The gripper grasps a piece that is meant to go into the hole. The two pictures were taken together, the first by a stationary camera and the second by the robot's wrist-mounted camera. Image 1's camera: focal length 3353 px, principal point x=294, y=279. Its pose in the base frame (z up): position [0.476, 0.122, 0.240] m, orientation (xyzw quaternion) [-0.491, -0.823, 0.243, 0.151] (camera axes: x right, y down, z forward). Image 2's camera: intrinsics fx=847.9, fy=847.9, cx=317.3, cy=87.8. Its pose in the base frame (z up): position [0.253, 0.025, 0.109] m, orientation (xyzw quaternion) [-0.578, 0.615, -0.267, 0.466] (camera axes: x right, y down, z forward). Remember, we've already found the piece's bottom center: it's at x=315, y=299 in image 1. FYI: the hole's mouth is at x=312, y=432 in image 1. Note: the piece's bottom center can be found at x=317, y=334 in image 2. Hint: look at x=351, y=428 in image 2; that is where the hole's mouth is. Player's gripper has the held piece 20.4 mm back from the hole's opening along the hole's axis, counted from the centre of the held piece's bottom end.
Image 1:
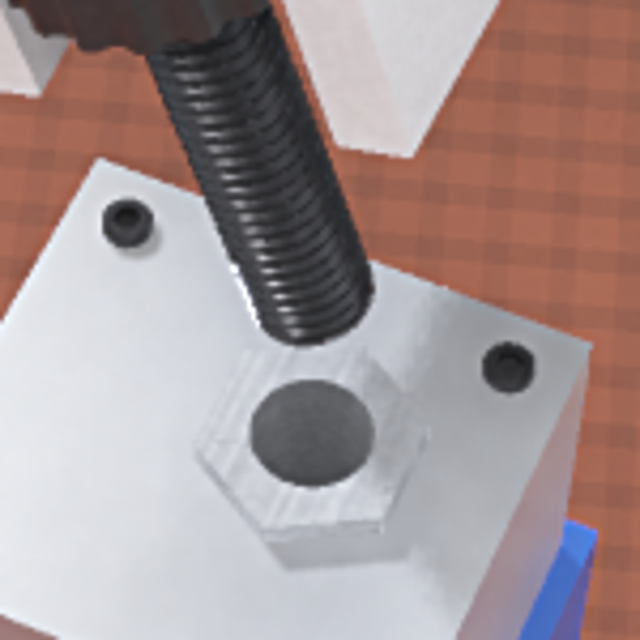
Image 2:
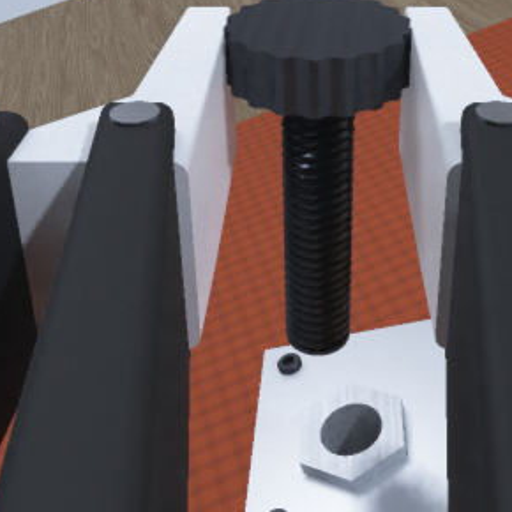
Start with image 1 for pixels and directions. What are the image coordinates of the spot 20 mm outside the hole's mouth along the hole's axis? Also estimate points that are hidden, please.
x=315, y=301

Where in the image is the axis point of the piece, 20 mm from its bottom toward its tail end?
x=250, y=135

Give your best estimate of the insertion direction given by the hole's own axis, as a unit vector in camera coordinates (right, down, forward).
[-0.01, 0.55, 0.84]

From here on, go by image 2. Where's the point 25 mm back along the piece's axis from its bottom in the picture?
x=317, y=194

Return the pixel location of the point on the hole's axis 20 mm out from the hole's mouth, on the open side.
x=318, y=337

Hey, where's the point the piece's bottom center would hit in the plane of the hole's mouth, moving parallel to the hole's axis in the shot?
x=351, y=428

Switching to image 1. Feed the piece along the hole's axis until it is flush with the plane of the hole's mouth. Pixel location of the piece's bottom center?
x=311, y=433

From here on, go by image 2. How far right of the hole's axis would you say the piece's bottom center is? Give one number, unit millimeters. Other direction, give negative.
0.1

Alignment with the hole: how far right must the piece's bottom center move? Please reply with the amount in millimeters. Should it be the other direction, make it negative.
-0.1

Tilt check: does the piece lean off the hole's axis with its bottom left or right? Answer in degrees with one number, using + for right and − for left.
-15.1

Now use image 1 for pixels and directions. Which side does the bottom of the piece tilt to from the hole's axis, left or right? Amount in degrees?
14.7 degrees right
